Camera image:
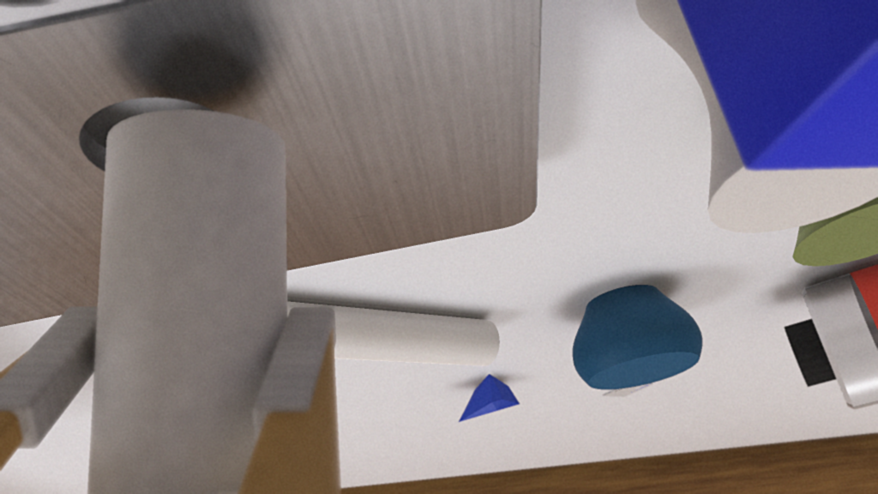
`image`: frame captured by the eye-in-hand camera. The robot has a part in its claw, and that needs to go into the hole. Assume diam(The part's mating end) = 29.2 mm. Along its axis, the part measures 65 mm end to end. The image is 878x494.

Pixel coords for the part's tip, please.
(198, 146)

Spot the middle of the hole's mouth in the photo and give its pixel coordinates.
(162, 145)

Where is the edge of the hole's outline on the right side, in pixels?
(240, 146)

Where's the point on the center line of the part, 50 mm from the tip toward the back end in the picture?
(192, 446)

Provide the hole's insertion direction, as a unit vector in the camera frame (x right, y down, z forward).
[-0.16, -0.88, 0.45]

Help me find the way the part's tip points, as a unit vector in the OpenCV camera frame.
[-0.06, -0.96, 0.27]

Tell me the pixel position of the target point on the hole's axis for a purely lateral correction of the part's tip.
(162, 193)

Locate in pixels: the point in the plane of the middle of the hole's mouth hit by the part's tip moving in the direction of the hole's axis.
(197, 96)

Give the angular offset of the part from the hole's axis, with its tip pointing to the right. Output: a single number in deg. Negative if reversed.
+2

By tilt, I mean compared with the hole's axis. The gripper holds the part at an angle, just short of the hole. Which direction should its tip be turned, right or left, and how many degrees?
Left, 2 degrees

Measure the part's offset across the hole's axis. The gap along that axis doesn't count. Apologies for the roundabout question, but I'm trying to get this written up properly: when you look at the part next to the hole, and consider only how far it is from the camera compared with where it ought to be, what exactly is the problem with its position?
It's too close to the camera

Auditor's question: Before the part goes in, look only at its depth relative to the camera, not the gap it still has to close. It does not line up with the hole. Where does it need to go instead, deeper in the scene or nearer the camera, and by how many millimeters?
Deeper in the scene, 15.5 mm

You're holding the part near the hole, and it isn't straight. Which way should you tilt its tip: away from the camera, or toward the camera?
away

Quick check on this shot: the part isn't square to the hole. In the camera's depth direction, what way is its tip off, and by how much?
Toward the camera, 12°

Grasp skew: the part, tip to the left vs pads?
yes
